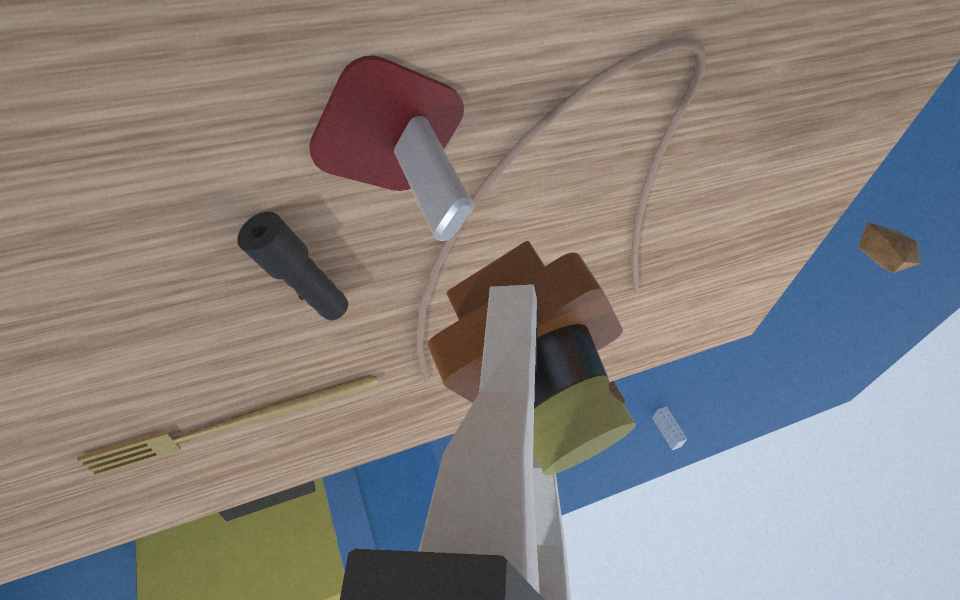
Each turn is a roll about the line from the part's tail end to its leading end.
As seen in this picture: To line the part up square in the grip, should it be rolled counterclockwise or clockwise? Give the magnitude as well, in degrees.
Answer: 13° clockwise
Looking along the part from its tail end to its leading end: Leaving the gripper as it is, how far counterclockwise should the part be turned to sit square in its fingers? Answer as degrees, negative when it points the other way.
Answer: -13
